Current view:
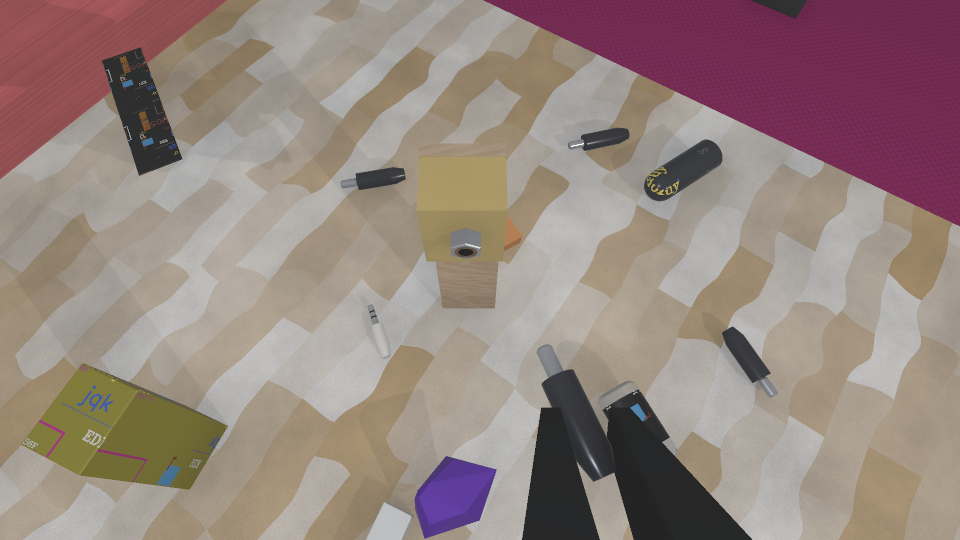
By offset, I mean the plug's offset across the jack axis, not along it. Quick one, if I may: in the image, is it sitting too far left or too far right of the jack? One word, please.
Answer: right
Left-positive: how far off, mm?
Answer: -26.1 mm
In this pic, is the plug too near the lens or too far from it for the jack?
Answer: Too near
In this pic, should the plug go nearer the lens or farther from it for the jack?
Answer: Farther
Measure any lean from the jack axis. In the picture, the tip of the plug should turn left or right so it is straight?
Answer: right
